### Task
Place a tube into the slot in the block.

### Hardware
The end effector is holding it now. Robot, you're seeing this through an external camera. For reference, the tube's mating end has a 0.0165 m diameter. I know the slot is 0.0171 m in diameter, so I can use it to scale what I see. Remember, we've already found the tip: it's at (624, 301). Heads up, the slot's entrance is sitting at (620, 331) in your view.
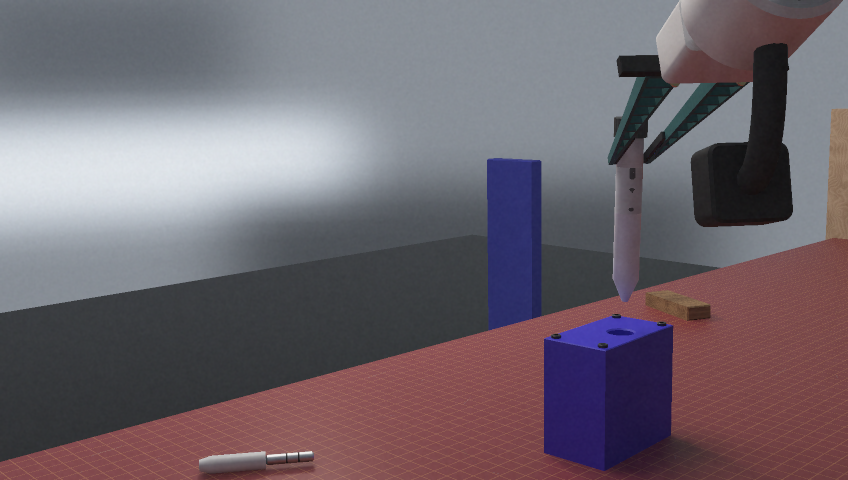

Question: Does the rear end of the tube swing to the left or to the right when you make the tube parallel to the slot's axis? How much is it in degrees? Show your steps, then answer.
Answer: Tip at (624, 301)
50 mm back along its center line: (627, 225)
If it were straight, that would be at (625, 224)
The difference has a component of 1.6 px to the right
At about 1.61 px/mm, that's 1.6 / 1.61 = 1.0 mm
Its rear end leans asin(1.0 / 50) = 1° that way, so its tip points to the left
Answer: Left, 1°
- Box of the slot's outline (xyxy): [607, 328, 634, 335]
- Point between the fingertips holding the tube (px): (628, 160)
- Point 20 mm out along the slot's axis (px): (621, 301)
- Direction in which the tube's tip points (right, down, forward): [0.01, 0.98, 0.22]
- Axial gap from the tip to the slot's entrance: 19.8 mm
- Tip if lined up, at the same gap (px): (621, 301)
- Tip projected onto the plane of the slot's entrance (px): (624, 330)
